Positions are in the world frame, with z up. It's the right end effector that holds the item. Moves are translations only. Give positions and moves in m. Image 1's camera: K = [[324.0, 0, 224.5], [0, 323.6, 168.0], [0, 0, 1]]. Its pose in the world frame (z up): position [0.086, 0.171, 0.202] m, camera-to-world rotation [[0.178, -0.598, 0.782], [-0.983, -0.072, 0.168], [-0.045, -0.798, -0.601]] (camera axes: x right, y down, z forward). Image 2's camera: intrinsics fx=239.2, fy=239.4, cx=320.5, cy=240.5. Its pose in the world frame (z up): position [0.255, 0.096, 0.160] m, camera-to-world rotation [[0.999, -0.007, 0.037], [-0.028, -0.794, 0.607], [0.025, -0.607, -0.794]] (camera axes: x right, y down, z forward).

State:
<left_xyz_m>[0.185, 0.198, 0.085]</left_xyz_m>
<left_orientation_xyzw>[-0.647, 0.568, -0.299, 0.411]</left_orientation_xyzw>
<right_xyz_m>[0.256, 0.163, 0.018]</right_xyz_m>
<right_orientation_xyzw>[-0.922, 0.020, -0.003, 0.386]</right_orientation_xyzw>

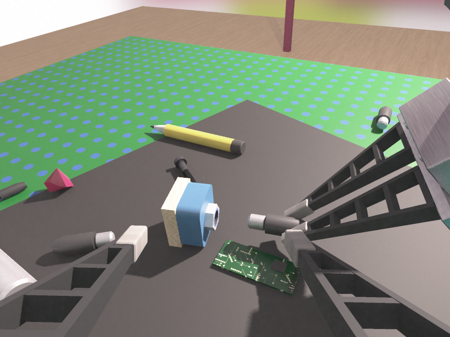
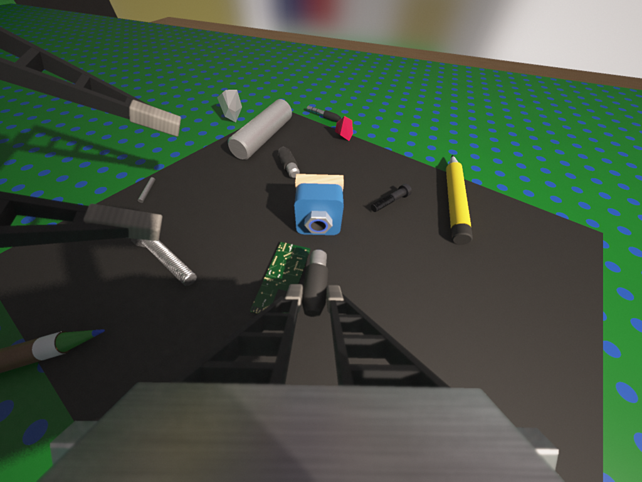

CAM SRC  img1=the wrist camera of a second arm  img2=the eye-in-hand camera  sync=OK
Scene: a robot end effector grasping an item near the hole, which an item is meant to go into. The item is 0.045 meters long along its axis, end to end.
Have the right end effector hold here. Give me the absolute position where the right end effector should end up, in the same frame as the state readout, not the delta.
[0.256, 0.163, 0.018]
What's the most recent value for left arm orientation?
[-0.647, 0.568, -0.299, 0.411]
